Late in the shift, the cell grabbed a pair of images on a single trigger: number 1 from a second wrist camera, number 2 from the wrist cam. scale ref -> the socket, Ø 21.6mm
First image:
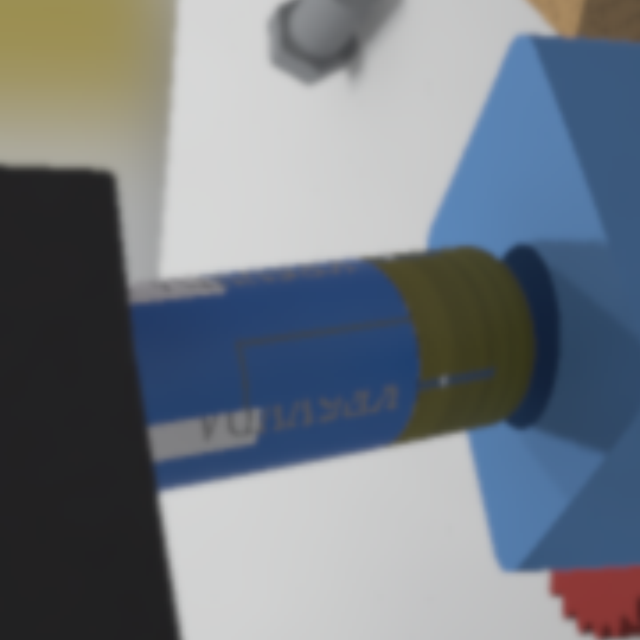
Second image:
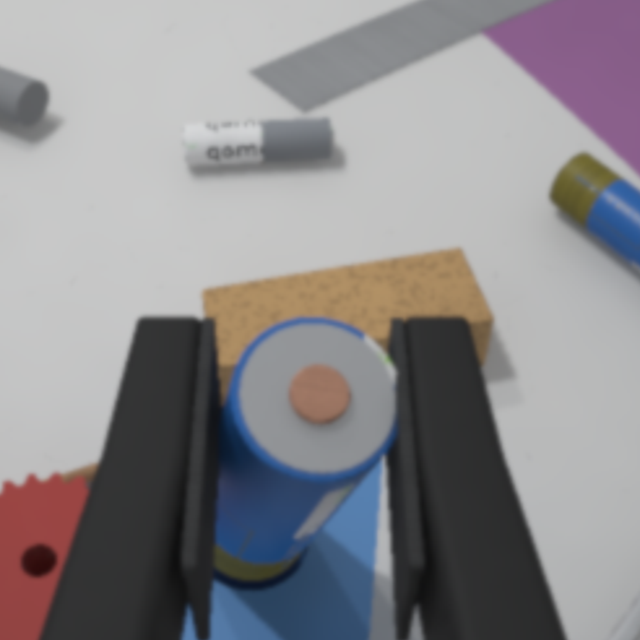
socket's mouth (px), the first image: (519, 336)
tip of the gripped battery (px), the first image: (474, 336)
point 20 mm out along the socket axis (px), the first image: (358, 336)
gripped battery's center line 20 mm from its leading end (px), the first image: (336, 358)
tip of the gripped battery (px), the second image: (250, 524)
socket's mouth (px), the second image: (251, 540)
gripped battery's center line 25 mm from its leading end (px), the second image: (268, 490)
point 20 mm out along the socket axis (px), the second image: (246, 482)
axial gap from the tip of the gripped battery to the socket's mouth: 6 mm
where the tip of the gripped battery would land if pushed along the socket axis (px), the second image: (251, 540)
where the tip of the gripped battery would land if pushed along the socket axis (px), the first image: (519, 336)
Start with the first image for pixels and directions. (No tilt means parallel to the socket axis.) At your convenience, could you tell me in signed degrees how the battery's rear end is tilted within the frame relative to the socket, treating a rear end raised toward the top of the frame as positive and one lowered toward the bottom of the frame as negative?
-7°
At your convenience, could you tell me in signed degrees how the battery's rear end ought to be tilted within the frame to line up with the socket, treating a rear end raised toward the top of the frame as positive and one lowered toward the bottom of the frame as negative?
+7°
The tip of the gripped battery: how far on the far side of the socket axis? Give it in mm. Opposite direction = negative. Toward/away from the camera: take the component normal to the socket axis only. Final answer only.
0
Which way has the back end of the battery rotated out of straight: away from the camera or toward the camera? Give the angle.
Toward the camera, 19°
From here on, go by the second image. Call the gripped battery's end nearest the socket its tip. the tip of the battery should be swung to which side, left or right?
right
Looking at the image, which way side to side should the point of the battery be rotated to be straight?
Right
